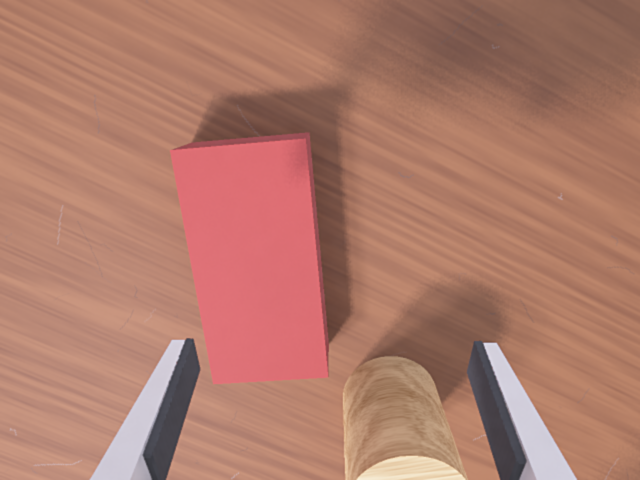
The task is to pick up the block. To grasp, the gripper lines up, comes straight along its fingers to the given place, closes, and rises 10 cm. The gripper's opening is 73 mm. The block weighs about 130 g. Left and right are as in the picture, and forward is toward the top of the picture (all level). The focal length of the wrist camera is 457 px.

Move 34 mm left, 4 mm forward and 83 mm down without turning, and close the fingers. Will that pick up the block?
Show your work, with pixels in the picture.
Open fingertips: [173, 242] and [338, 243]
Their height above the table: 8 mm
Way in: clear.
The fingers overlap it by 22 mm from their tips.
Width at the pads: 51 mm
Once gripped, the pads press on it head-on.
Weight: about 130 g
Center of mass: [260, 260]
The pads can hold that.
Answer: Yes
